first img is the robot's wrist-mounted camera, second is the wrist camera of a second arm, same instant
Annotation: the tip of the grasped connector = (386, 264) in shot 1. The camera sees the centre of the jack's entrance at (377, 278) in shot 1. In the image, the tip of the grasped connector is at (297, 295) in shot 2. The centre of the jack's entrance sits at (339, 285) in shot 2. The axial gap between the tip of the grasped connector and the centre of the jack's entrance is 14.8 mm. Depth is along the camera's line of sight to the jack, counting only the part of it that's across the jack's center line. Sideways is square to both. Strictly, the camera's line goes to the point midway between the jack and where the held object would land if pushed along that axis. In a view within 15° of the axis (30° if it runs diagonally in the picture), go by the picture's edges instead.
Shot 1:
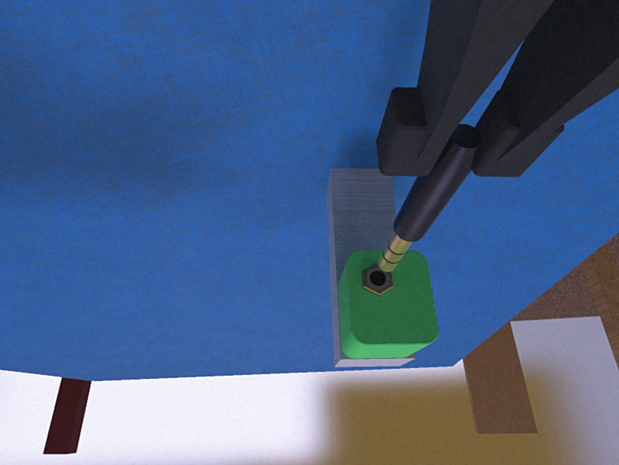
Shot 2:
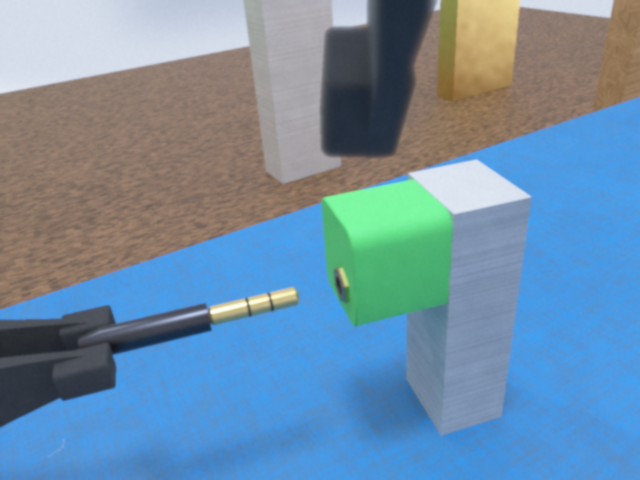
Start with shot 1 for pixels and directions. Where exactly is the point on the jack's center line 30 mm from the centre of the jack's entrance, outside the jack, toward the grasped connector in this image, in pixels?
(396, 247)

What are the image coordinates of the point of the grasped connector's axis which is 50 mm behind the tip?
(432, 190)

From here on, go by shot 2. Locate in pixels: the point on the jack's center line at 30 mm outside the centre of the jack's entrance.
(253, 306)

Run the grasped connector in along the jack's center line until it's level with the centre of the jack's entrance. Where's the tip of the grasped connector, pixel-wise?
(339, 285)

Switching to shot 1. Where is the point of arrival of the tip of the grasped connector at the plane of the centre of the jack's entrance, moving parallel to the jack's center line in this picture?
(377, 278)

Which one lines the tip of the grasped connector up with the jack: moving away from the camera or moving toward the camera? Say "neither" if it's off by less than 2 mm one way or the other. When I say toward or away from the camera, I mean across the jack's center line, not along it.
neither
